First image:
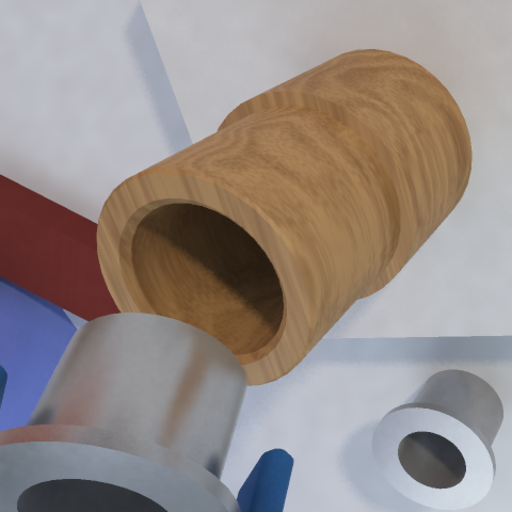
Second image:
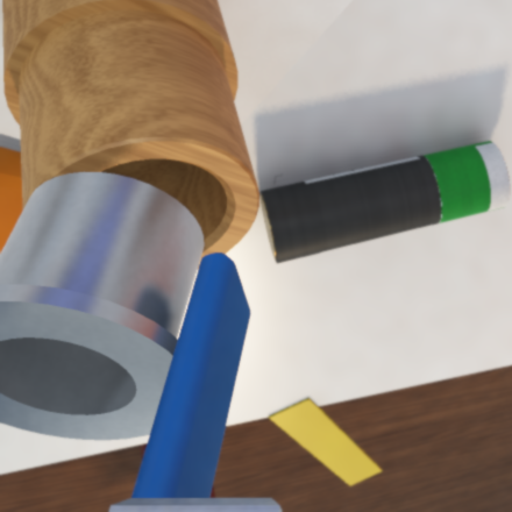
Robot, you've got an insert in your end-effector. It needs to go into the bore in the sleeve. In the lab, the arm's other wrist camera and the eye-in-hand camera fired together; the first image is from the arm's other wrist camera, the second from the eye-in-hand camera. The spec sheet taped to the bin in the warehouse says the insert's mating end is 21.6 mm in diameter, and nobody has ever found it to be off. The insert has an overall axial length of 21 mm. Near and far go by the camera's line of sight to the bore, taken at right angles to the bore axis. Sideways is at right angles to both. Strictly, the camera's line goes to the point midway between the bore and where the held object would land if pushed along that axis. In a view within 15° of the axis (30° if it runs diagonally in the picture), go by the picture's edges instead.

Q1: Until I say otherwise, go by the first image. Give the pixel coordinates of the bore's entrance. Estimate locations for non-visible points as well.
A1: (201, 286)
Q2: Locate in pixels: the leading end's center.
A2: (159, 372)
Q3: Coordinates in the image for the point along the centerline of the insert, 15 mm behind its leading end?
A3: (119, 473)
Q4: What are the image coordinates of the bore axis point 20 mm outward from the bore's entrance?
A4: (92, 371)
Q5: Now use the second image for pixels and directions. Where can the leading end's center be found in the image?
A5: (117, 230)
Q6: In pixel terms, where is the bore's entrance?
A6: (149, 218)
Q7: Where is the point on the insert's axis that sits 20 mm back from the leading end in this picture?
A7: (61, 370)
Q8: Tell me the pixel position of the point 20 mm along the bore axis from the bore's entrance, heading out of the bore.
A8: (167, 336)
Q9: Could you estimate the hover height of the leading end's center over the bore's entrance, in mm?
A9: 8 mm
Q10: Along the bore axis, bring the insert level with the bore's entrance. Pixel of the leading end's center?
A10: (111, 185)
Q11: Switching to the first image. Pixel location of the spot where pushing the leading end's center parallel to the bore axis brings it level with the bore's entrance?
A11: (197, 340)
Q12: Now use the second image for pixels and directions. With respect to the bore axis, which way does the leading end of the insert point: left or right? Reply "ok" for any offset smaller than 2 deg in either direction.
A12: right
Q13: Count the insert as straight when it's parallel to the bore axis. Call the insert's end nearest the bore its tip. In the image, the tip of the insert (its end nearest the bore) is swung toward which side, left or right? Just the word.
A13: right
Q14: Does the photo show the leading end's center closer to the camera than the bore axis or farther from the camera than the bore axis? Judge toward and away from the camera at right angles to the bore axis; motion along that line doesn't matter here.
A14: closer
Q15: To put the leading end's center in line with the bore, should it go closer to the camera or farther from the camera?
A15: farther
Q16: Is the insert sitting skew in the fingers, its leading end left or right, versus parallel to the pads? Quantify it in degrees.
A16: 0.0 deg
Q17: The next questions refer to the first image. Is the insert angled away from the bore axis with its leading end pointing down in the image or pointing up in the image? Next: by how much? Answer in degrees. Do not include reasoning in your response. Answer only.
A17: up, 21.4 deg
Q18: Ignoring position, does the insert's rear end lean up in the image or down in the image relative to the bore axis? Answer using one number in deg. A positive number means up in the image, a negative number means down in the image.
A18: -21.4
